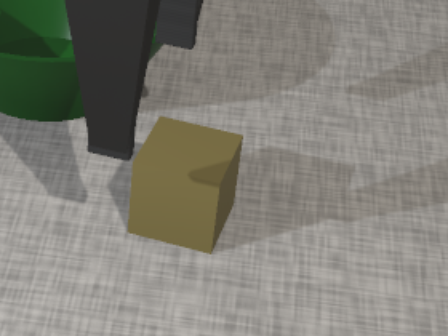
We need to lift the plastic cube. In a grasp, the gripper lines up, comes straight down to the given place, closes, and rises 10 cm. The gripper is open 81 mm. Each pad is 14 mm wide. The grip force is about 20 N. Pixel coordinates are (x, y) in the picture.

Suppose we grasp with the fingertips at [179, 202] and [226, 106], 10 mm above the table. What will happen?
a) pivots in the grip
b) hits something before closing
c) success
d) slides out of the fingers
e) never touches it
b
